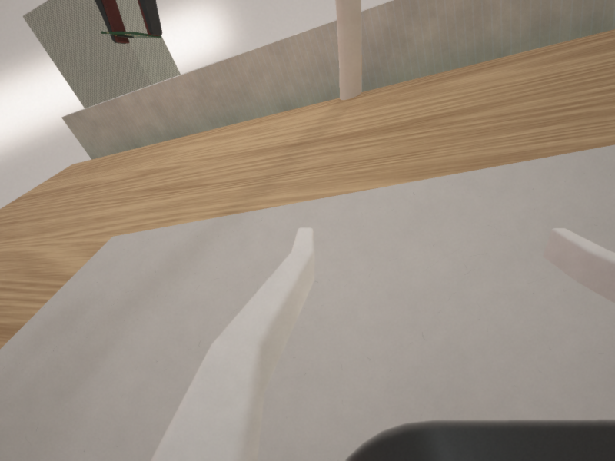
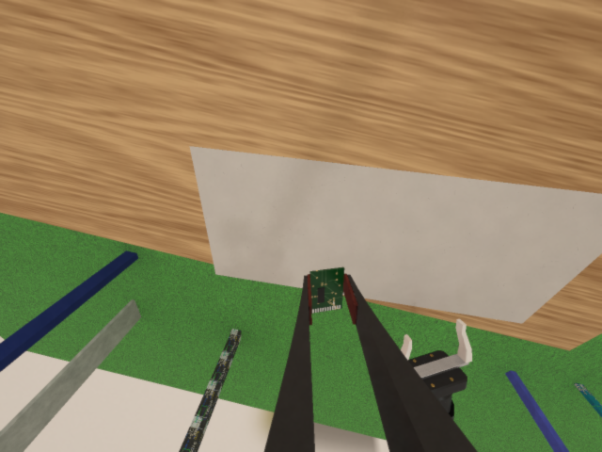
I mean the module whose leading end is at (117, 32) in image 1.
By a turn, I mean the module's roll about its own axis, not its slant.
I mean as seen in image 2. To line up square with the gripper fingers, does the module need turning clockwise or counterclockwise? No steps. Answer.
Clockwise
